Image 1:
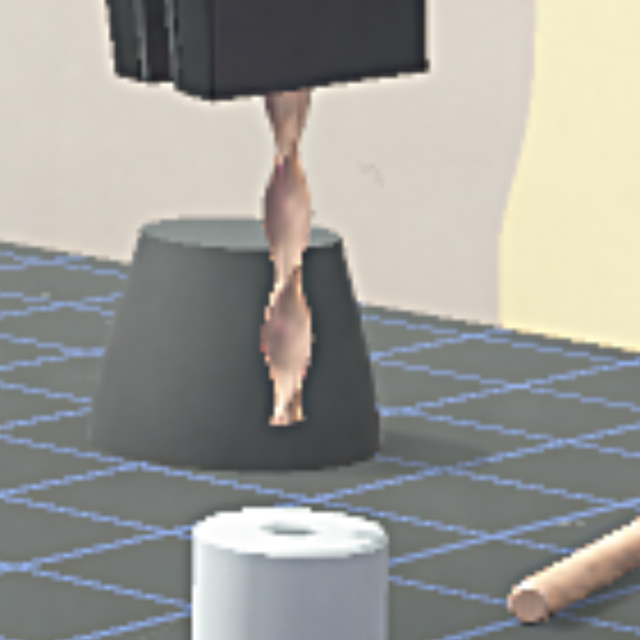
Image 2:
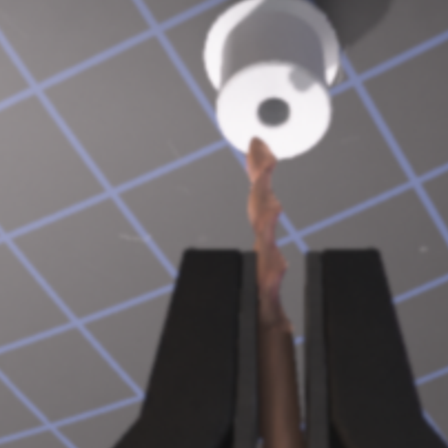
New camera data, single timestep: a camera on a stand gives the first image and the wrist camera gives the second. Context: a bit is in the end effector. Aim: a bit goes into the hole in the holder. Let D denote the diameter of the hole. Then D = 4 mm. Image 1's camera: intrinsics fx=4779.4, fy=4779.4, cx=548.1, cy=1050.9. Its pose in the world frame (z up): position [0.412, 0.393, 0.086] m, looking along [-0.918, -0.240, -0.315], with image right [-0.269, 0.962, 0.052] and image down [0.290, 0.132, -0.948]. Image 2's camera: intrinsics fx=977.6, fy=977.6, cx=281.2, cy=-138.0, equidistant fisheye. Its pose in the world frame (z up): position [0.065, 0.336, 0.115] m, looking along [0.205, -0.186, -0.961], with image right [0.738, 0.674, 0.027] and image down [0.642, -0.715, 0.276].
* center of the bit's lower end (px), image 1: (287, 419)
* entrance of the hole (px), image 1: (292, 528)
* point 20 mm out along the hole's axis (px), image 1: (302, 236)
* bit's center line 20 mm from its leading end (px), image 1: (286, 126)
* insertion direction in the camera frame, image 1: [-0.05, 0.95, 0.31]
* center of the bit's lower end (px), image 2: (261, 146)
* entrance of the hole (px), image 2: (274, 113)
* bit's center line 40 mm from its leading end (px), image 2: (281, 434)
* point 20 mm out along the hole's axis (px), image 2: (278, 214)
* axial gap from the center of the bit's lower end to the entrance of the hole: 7.2 mm
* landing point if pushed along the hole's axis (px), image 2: (260, 113)
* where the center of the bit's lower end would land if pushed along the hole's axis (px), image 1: (283, 523)
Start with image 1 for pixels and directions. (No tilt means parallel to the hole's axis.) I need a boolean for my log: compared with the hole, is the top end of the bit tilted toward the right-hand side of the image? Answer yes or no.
no
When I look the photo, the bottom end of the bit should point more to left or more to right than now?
left
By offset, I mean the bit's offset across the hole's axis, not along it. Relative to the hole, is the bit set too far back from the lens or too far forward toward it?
Too far back from the lens, 1.5 mm.
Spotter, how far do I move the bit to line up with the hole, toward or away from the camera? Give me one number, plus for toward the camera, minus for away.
+1.5 mm
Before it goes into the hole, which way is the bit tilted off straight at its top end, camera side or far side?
Camera side
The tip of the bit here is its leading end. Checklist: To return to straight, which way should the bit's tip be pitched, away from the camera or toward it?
The tip should be pitched 2.7° toward the camera.
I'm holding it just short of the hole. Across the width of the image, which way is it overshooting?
To the left.
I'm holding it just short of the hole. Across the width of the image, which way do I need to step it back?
To the right.
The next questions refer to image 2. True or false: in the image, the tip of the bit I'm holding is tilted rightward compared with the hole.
False
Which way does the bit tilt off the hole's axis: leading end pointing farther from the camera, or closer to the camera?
closer
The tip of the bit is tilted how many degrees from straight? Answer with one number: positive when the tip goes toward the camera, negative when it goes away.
+3.0°
